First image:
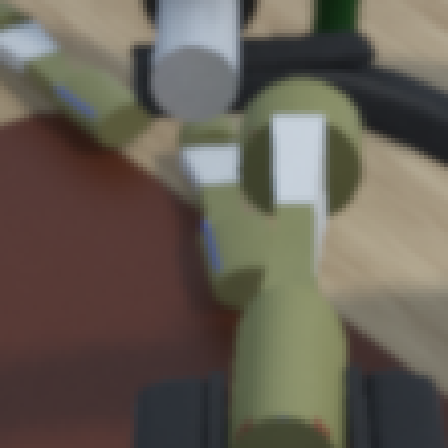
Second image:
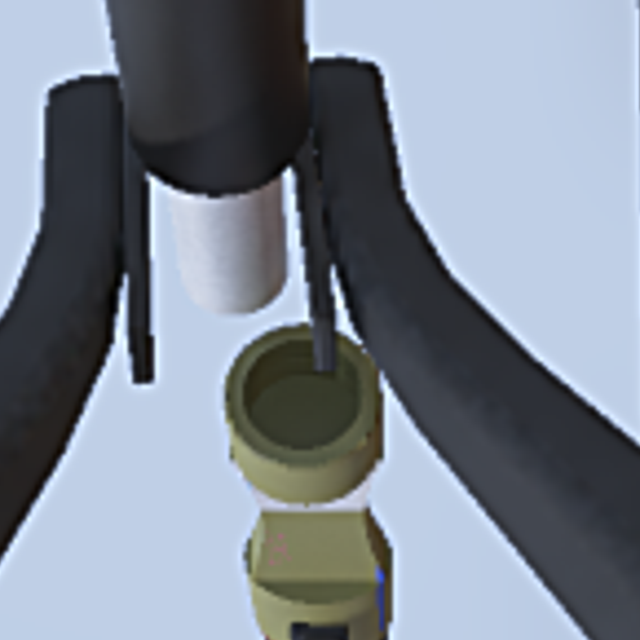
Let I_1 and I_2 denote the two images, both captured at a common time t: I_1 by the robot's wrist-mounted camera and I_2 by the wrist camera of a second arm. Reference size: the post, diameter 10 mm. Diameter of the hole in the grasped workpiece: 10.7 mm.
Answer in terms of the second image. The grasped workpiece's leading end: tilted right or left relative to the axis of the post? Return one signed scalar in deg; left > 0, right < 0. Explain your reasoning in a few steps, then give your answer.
Leading end at [302, 393]
50 mm back along its center line: [320, 584]
If it were straight, that would be at [313, 604]
The difference has a component of 8.6 px right
At about 8.99 px/mm, that's 8.6 / 8.99 = 1.0 mm
Its back end leans asin(1.0 / 50) = 1° that way, so its leading end points left
Answer: 1

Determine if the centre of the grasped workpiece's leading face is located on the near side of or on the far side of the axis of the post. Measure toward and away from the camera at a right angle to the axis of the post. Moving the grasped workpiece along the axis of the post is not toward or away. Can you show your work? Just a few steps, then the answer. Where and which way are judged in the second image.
The second image: leading end at [302, 393], post at [234, 269]
The first image: leading end at [301, 131], post at [194, 84]
Let g be the gap along the axis, d the offset away from the second image's camera, and s the offset to the right in the second image
s ≈ 5.2 mm
In the second image it looks 11.5 mm out along the axis: 0.53 g - 0.85 d + 0.03 s = 11.5
In the first image it looks 12.8 mm across the axis (right is positive): -1.0 d + 0.04 s = 12.8
Solving: g = 1.2 mm, d = -12.6 mm
Answer: Near side

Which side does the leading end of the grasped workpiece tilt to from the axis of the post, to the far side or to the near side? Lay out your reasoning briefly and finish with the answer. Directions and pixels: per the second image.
Leading end at [302, 393]
50 mm back along its center line: [320, 584]
If it were straight, that would be at [313, 604]
The difference has a component of 20.0 px to the far side
At about 8.7 px/mm, that's 20.0 / 8.7 = 2.3 mm
Its back end leans asin(2.3 / 50) = 3° that way, so its leading end points to the near side
Answer: Near side

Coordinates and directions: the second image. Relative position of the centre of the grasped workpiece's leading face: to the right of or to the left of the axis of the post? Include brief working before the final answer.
Leading end at [302, 393], post at [234, 269]
Gap along the axis ≈ 1.1 mm
Pushed straight on, it lands at [302, 387]
Its miss has a component of 57.3 px right
Scale that way ≈ 11.12 px/mm
Offset = 57.3 / 11.12 = 5.2 mm
Answer: Right
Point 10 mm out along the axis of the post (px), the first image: [191, 127]
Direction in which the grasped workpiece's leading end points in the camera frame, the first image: [0.03, -0.63, 0.78]
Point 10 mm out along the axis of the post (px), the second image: [240, 323]
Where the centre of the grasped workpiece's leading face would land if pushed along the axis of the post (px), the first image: [301, 127]

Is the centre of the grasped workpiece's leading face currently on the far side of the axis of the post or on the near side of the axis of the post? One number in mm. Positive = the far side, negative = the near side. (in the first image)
5.5

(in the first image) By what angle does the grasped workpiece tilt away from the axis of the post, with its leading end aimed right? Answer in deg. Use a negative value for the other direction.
3

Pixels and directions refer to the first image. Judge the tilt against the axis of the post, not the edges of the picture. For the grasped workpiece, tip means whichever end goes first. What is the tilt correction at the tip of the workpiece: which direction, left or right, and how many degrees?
Left, 3°
